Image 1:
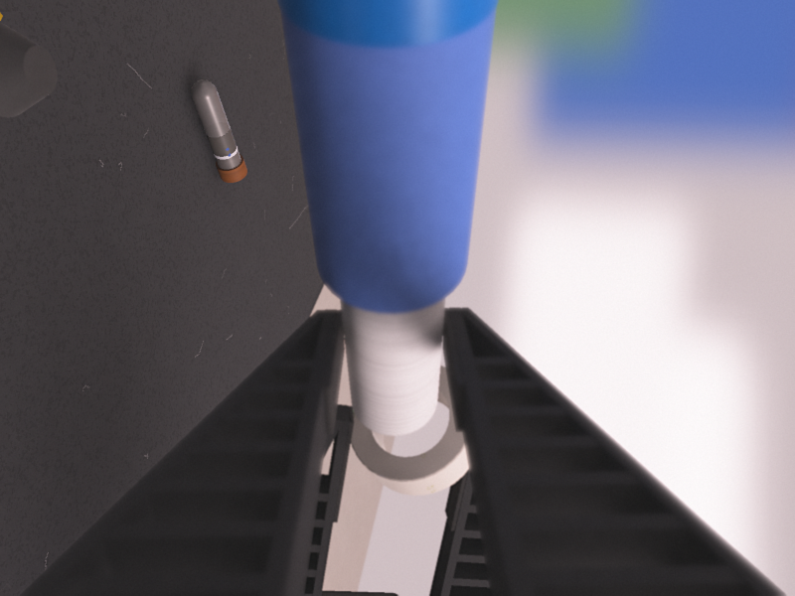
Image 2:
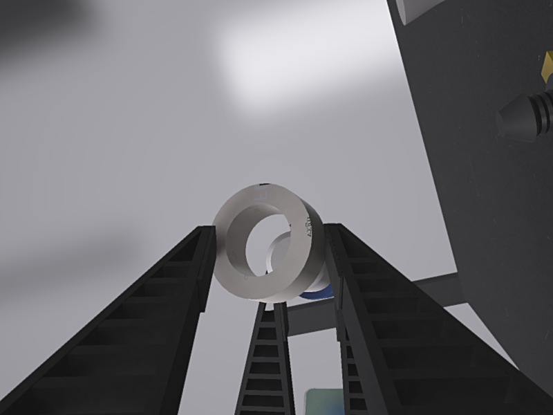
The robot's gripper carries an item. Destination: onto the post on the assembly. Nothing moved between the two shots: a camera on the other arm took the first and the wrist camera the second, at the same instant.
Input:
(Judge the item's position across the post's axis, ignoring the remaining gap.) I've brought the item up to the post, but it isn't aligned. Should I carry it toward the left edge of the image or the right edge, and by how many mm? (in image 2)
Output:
The right edge, 4 mm
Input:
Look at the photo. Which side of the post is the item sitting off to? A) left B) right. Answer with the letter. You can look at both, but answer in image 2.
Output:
A
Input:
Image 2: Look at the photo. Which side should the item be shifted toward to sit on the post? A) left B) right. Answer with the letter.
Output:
B
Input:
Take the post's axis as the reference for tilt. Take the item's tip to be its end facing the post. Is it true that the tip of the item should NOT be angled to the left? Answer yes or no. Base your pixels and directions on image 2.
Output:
no
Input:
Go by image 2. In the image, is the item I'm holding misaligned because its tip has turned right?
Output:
Yes
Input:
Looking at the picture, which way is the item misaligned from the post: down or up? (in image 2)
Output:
Up
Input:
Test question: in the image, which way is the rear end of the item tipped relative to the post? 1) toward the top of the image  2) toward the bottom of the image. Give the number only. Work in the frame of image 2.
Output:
1
